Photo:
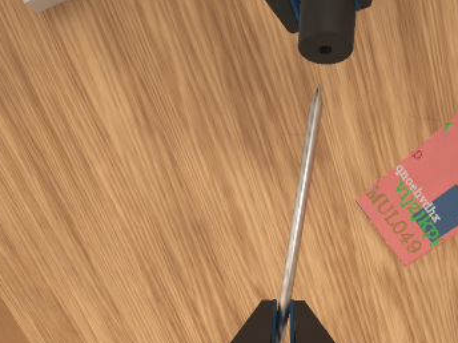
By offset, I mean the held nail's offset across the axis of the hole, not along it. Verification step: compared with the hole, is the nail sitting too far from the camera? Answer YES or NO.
NO
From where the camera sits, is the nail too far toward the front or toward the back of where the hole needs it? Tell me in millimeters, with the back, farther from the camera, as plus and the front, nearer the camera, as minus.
-3.7 mm
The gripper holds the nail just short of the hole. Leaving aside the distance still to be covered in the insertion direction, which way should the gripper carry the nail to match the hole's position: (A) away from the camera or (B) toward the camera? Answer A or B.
A
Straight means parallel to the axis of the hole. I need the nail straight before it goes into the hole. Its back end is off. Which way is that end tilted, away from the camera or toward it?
Away from the camera.
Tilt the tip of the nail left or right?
Left
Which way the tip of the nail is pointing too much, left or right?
It points too much to the right.
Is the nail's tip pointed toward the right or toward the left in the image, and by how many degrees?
Toward the right, 5.5°
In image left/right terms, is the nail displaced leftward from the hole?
Yes
